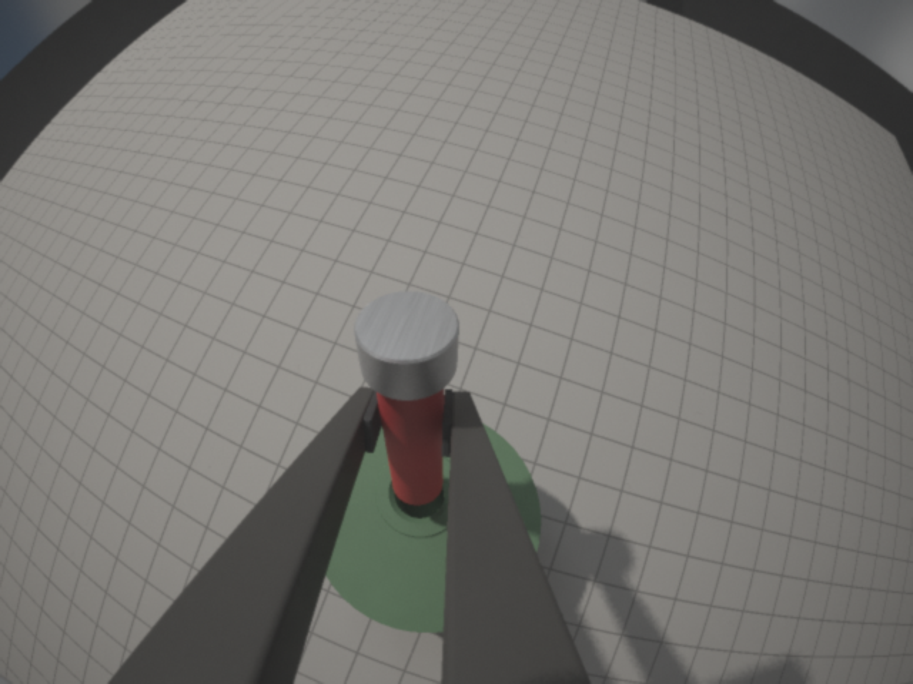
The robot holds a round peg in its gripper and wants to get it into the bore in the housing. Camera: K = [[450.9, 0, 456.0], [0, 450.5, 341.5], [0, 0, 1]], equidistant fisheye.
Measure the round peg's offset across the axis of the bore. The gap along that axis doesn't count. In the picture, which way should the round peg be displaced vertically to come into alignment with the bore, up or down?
Down

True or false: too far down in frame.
False

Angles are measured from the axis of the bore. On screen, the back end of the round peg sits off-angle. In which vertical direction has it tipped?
Up

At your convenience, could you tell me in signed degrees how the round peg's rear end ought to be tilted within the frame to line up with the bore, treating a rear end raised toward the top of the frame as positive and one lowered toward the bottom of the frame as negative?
-22°
